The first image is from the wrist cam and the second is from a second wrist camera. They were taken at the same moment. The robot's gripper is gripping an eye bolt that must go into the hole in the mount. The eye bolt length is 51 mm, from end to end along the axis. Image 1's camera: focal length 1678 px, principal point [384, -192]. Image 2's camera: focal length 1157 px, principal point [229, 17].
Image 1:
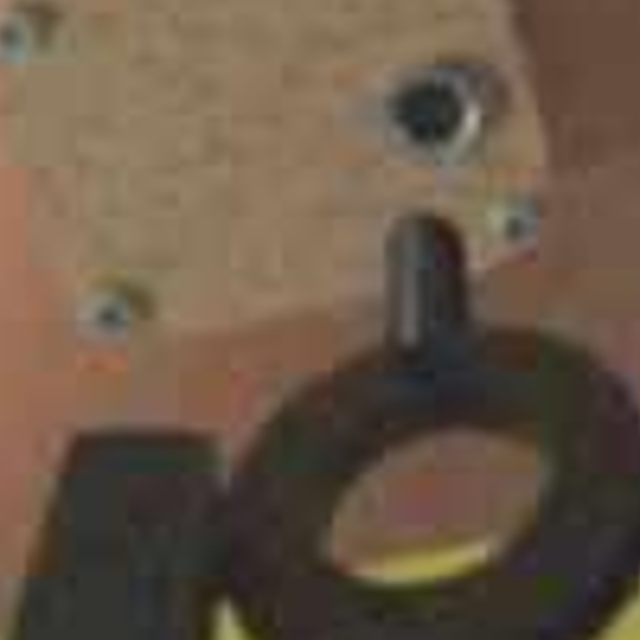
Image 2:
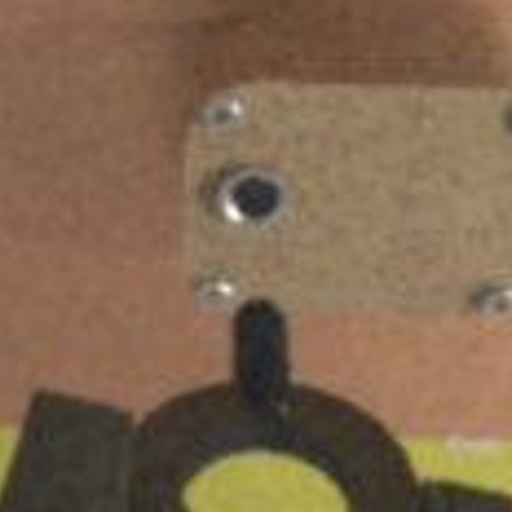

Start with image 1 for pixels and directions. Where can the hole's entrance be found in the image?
[430, 116]
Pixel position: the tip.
[425, 242]
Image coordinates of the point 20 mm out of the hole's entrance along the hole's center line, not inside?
[427, 204]
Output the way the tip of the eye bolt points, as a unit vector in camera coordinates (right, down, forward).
[0.00, -0.38, 0.93]
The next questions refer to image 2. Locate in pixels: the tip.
[259, 319]
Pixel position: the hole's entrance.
[254, 200]
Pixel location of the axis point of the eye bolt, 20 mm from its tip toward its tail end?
[262, 417]
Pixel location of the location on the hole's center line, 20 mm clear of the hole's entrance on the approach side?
[257, 285]
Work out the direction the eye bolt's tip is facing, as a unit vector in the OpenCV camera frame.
[0.00, -0.38, 0.93]
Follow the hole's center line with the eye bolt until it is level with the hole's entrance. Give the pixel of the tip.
[255, 199]
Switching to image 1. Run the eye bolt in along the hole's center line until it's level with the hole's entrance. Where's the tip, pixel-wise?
[430, 117]
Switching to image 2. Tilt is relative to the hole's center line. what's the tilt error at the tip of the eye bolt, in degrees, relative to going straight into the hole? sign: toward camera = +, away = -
-7°
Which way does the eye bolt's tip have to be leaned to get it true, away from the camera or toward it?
Toward
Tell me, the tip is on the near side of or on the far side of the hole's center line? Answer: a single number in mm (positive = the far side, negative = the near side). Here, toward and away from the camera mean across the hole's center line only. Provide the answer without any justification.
-0.1
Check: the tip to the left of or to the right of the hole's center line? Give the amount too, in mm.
right, 0.1 mm
